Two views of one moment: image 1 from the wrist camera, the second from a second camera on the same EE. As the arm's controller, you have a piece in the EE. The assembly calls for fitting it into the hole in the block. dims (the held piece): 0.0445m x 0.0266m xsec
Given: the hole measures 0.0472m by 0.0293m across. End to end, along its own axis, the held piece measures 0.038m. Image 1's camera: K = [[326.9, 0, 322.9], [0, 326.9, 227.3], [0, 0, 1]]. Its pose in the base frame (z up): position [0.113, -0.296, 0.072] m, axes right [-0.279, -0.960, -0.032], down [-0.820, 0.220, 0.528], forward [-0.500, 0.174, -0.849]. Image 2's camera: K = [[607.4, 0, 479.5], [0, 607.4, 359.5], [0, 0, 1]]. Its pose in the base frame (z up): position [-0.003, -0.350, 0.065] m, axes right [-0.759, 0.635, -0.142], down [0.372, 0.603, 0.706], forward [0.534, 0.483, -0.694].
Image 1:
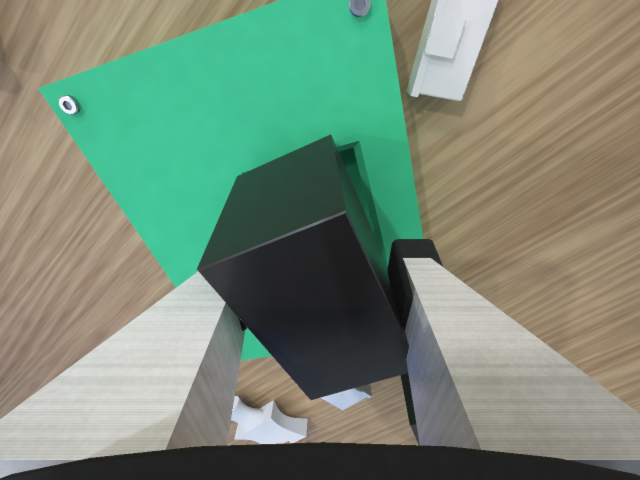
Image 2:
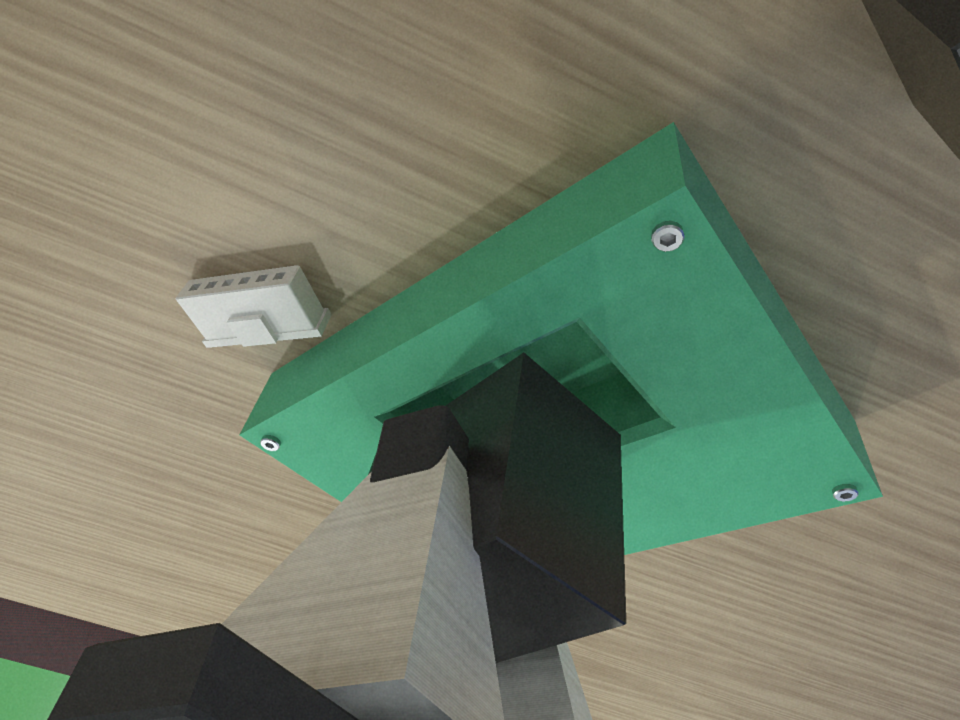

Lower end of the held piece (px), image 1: (318,222)
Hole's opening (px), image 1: (324,235)
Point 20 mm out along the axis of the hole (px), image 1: (322,278)
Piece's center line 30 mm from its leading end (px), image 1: (322,298)
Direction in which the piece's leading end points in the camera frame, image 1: [-0.04, -0.55, 0.84]
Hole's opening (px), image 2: (517,422)
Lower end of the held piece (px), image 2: (491,443)
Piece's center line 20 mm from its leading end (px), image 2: (475,527)
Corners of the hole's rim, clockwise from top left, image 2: (386,419), (576,329), (661,425), (475,488)
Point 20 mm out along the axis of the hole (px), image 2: (506,509)
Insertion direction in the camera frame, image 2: [0.14, -0.71, 0.69]
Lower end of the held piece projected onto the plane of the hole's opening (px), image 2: (492,431)
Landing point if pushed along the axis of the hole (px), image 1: (319,217)
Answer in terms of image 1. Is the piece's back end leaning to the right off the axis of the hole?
Yes
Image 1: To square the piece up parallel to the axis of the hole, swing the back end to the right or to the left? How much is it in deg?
Left, 4°
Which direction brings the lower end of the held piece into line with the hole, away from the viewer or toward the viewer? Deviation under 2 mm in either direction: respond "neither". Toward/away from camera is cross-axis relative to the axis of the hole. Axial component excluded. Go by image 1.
Away
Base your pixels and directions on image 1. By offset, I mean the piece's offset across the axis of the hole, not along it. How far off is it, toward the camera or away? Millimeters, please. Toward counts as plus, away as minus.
+6.1 mm
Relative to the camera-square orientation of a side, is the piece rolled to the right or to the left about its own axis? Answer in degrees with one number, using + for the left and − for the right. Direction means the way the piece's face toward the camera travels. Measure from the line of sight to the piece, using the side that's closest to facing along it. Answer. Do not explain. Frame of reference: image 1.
22
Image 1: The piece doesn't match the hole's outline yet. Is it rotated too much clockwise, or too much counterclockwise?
It's rotated too much counterclockwise.
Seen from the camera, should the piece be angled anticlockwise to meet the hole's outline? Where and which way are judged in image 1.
No
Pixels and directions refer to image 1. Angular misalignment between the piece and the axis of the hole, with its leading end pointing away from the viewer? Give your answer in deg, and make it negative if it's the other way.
-1
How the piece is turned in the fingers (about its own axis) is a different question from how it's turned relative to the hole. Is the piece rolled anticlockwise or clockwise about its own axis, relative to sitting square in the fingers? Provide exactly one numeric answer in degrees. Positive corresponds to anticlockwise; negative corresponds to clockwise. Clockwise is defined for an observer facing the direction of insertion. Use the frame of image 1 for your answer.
24
